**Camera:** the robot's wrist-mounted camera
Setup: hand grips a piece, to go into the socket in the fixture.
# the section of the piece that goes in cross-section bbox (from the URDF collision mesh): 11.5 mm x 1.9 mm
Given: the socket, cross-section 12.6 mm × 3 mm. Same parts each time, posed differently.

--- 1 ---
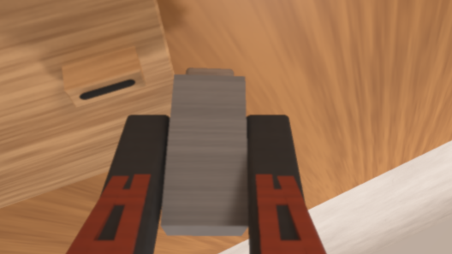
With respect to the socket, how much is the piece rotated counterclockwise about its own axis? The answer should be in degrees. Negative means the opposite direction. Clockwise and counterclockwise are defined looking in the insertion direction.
-4
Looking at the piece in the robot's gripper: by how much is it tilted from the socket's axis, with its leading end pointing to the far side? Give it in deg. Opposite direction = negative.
-6
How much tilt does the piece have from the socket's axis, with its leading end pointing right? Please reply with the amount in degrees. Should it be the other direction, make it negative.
20
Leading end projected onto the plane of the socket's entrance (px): (207, 63)
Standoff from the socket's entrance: 2 mm

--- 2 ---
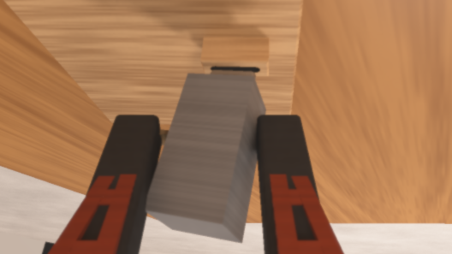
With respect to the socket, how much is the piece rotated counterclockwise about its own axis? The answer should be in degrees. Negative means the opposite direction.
10
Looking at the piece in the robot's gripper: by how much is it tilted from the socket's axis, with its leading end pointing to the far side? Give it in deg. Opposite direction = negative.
2
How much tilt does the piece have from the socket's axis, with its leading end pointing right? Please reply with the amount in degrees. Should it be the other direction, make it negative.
8
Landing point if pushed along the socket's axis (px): (233, 63)
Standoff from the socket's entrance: 3 mm

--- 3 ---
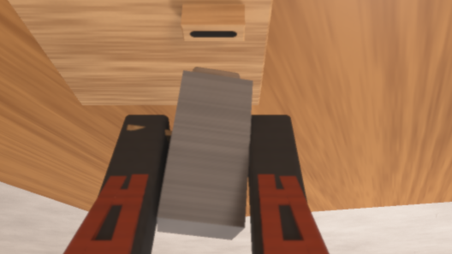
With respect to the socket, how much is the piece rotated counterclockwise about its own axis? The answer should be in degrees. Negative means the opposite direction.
-9
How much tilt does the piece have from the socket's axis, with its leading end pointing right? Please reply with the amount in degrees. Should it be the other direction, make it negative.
5
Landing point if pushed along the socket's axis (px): (217, 28)
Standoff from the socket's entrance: 13 mm

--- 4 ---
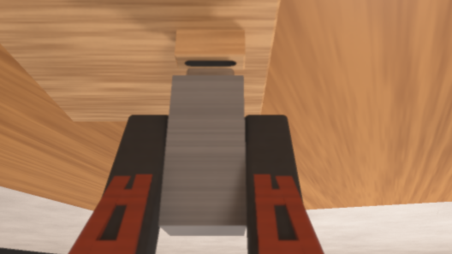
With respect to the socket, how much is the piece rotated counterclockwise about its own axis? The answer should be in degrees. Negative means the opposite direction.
0
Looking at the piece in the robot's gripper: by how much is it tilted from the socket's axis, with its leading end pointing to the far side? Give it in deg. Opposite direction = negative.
0
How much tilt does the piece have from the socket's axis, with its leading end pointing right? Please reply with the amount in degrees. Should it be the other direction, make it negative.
0
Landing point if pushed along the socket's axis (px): (210, 63)
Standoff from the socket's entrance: 2 mm

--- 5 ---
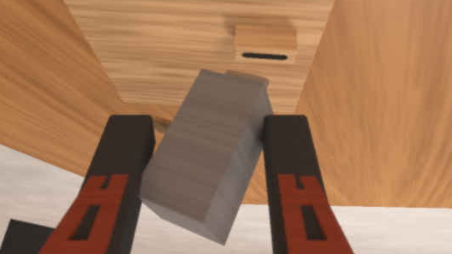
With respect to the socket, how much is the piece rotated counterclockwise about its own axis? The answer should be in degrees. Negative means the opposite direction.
16
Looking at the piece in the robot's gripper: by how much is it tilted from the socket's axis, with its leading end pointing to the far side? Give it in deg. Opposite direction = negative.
4
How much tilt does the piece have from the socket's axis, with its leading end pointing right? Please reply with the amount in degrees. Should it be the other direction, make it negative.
19
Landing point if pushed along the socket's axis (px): (249, 38)
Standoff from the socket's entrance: 11 mm

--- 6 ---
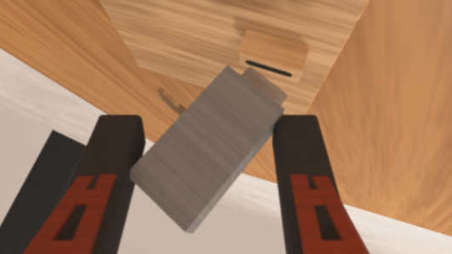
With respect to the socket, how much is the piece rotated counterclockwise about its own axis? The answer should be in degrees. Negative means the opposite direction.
0
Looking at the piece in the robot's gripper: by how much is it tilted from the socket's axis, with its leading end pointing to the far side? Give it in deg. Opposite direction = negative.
1
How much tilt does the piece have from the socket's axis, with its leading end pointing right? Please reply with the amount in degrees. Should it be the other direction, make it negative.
21
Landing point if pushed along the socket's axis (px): (275, 58)
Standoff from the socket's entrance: 6 mm

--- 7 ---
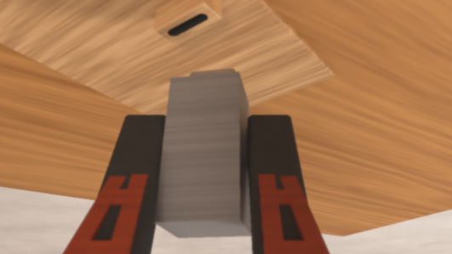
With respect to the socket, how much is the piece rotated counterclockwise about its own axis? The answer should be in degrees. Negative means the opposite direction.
-26
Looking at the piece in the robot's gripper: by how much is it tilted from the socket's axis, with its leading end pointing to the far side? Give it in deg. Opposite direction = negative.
-1
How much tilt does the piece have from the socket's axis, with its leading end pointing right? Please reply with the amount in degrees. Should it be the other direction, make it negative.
2
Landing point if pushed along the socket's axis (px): (212, 34)
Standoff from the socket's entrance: 12 mm

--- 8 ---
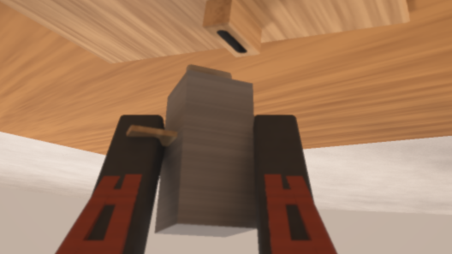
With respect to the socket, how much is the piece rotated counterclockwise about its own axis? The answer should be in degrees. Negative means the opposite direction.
38
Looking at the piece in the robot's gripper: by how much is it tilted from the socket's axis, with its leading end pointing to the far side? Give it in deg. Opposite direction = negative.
7
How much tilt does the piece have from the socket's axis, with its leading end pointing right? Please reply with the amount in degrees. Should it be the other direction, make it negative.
-5
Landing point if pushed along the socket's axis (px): (213, 45)
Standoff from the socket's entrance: 7 mm
